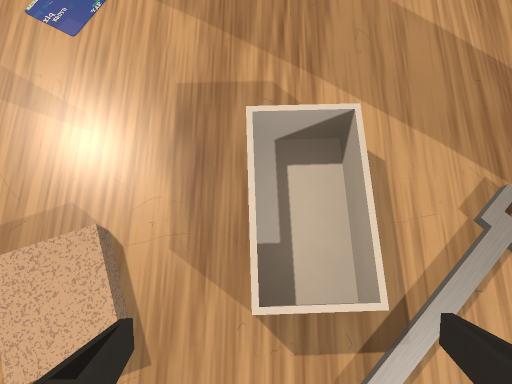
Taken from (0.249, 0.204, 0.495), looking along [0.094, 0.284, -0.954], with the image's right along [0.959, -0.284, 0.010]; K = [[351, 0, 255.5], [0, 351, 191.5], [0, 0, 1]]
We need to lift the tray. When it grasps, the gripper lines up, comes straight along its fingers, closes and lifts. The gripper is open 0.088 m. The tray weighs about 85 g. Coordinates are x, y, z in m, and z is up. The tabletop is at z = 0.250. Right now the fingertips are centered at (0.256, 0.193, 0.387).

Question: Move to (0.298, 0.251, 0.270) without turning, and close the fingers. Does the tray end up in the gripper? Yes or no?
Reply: Yes
